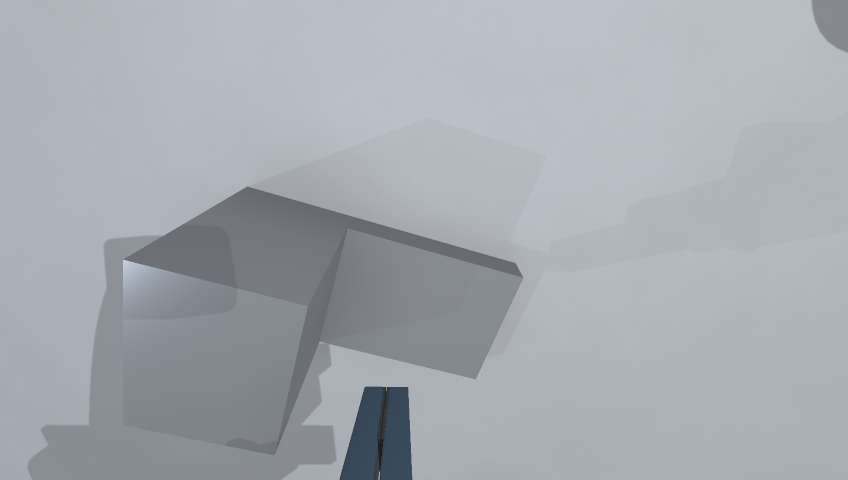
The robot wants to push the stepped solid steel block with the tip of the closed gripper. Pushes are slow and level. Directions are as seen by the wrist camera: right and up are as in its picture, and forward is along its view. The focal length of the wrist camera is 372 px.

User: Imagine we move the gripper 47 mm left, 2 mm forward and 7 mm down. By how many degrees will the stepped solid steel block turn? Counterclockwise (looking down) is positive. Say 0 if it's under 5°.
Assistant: -20

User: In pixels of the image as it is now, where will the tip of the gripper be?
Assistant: (238, 420)

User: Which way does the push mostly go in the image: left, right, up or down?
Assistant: left
